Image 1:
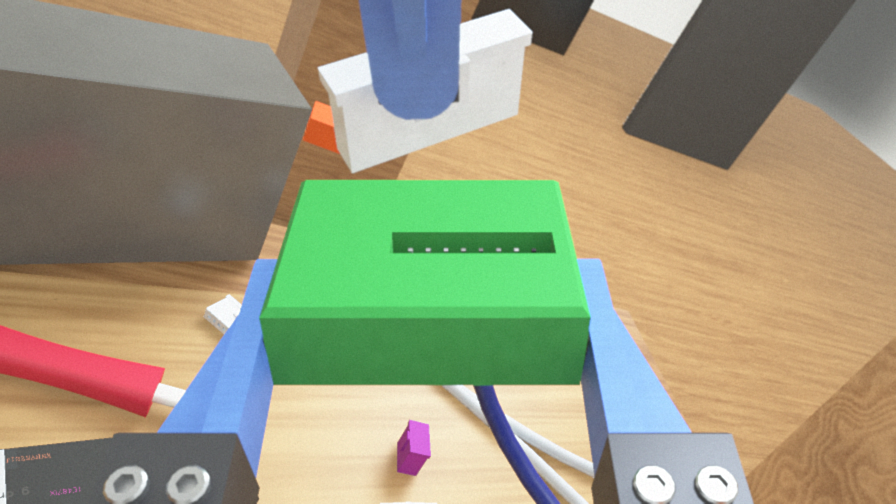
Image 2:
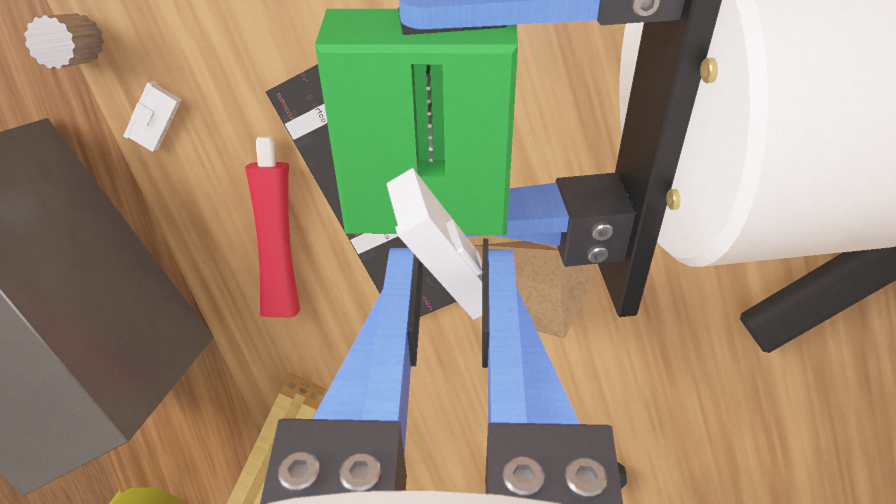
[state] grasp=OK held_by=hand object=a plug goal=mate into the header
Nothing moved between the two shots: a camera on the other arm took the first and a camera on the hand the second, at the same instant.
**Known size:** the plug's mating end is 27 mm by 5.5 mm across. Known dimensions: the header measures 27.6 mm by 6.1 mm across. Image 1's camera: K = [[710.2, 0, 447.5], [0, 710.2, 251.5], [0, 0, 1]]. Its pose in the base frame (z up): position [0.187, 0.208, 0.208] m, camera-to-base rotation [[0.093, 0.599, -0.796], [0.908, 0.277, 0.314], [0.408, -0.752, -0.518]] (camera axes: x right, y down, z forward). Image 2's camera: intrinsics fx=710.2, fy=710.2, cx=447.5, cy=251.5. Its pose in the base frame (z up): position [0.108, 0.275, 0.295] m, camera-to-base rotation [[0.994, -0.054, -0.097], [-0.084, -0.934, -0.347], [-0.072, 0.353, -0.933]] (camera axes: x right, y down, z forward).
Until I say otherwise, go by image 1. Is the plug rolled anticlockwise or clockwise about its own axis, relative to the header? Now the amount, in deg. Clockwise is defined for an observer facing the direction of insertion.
27° anticlockwise
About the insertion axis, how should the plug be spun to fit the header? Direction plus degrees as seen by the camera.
CW 27°
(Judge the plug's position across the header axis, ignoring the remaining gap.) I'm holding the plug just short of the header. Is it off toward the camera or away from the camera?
It's off toward the camera.
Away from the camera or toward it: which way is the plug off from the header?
toward
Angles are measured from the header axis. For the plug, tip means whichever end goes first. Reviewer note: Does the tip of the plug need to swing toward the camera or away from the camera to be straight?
The tip needs to swing 15° toward the camera.
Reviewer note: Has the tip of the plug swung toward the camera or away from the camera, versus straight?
The tip has swung 15° away from the camera.
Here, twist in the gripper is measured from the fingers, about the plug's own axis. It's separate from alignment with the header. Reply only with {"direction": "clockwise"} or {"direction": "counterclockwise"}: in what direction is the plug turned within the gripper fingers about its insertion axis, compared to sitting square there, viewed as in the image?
{"direction": "counterclockwise"}
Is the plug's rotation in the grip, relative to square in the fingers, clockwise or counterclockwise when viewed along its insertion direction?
Counterclockwise
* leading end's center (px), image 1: (429,132)
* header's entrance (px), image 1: (472,242)
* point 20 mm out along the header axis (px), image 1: (475,136)
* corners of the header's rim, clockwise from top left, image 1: (391,232), (552,232), (556,253), (389,253)
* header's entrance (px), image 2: (429,124)
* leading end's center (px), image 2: (435,219)
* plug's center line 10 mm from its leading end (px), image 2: (447,254)
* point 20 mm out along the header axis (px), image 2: (423,185)
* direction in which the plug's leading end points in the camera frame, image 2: [-0.23, -0.68, 0.70]
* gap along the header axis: 22 mm
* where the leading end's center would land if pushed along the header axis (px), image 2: (439,150)
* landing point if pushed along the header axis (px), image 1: (431,249)
